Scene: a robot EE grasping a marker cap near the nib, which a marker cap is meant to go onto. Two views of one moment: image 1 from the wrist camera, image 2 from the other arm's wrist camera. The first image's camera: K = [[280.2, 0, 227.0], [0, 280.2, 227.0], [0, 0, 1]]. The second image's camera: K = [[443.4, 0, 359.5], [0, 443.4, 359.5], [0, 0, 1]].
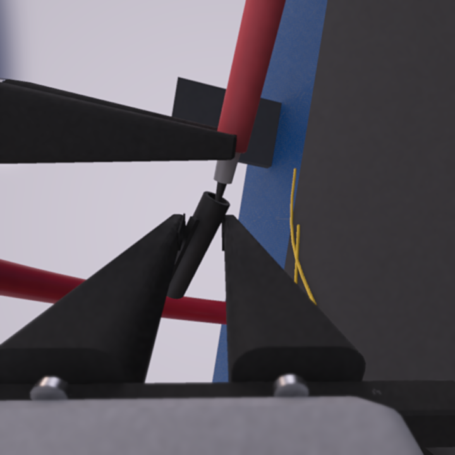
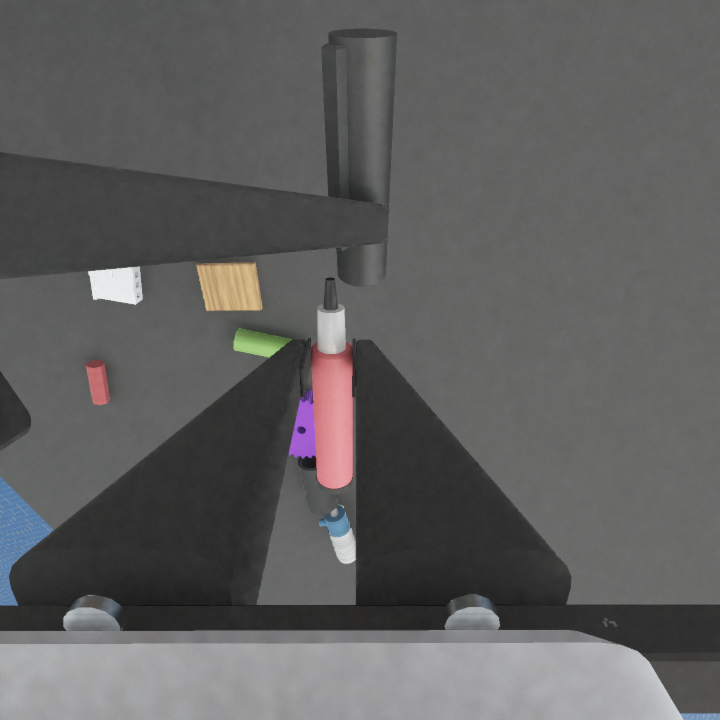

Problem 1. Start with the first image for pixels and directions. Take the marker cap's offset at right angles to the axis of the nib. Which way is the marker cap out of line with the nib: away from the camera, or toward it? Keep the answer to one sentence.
It is out of line away from the camera.

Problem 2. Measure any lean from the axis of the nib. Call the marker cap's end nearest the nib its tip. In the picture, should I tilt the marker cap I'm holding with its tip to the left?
Yes
